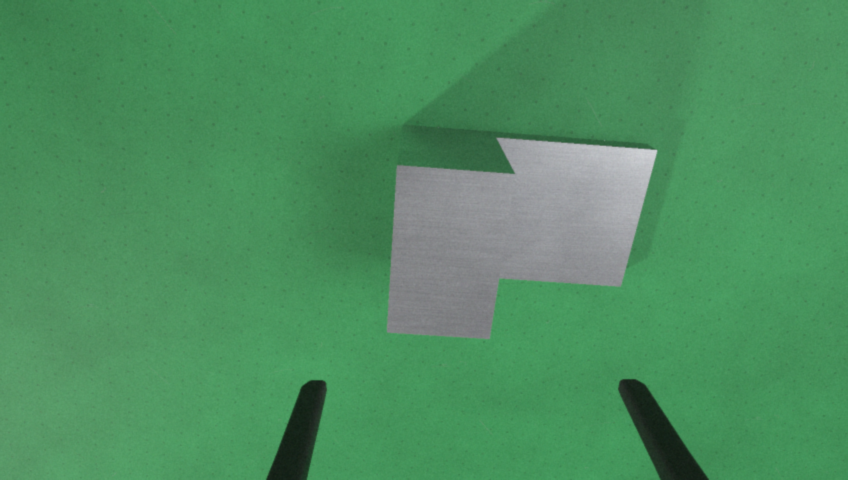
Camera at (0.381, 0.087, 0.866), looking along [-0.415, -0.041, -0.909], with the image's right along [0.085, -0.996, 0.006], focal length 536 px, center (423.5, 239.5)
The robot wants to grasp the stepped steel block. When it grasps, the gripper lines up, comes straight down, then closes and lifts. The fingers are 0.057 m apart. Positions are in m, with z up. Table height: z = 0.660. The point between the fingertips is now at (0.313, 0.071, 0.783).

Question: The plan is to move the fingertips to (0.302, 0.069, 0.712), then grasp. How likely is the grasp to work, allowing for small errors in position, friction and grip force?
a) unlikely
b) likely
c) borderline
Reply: c

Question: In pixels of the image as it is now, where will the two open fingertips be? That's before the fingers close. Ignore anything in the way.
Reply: (367, 268) and (542, 267)

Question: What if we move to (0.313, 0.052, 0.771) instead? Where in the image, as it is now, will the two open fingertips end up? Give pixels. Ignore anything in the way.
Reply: (423, 354) and (684, 353)

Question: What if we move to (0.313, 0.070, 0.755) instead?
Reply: (346, 309) and (581, 308)

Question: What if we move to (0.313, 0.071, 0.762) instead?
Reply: (341, 326) and (588, 325)
